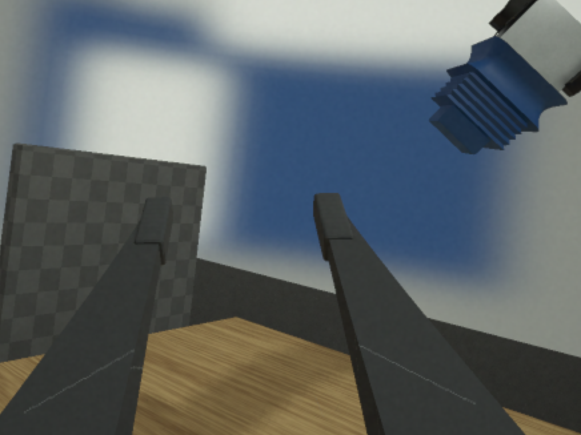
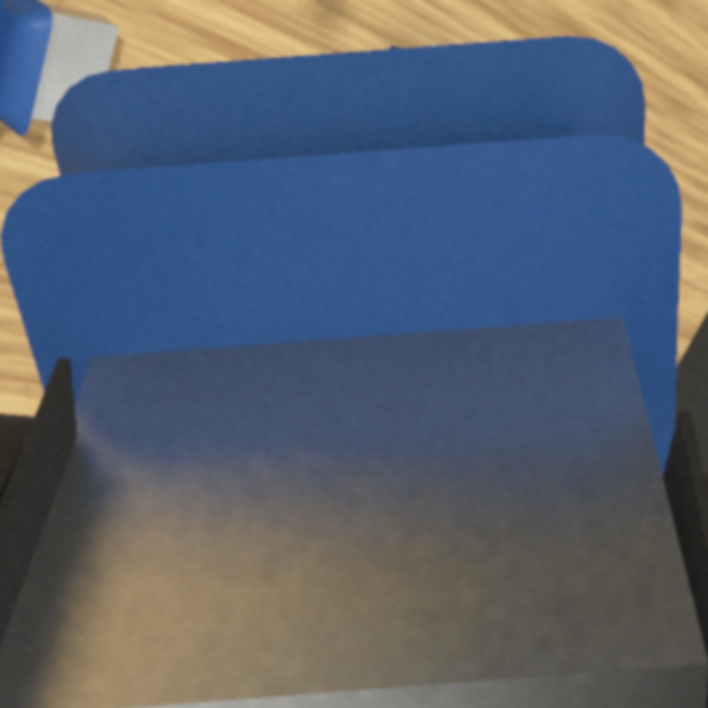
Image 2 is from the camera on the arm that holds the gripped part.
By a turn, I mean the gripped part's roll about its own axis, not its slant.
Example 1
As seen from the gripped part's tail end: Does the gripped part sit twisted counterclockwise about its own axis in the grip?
yes
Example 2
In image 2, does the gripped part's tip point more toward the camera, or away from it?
away
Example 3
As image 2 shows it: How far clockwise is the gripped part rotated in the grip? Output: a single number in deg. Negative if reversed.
-10
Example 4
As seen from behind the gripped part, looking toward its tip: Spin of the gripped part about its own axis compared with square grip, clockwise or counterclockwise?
counterclockwise
